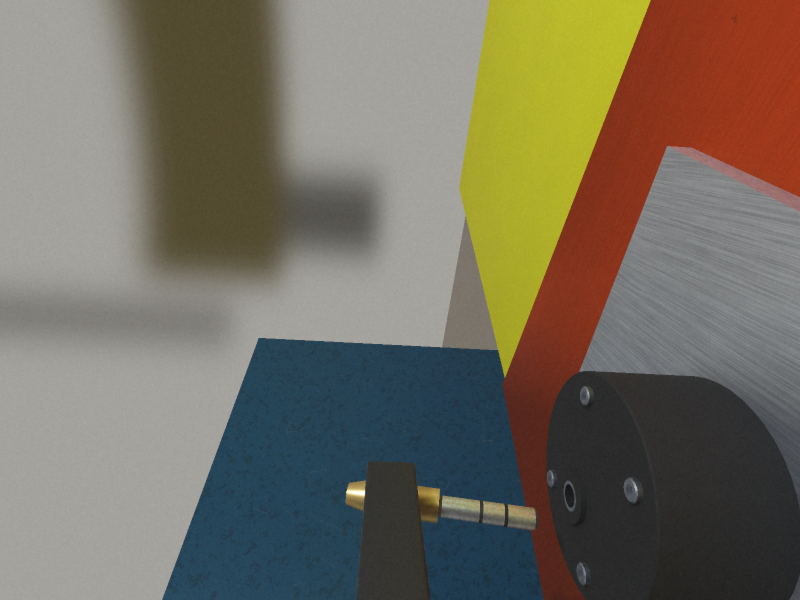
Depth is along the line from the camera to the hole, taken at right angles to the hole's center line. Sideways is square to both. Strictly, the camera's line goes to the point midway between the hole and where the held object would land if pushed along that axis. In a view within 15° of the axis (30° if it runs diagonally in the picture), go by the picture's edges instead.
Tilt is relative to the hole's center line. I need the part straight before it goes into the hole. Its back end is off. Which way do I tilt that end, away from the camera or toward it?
Toward the camera.
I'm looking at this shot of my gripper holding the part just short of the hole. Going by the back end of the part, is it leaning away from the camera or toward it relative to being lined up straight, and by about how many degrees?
Away from the camera, 7°
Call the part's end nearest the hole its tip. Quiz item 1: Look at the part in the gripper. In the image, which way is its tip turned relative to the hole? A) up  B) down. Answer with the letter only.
B
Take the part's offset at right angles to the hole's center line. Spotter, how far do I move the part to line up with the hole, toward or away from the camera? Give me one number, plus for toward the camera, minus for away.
-4.0 mm
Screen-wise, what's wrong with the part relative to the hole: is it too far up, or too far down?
It's too far down on the screen.
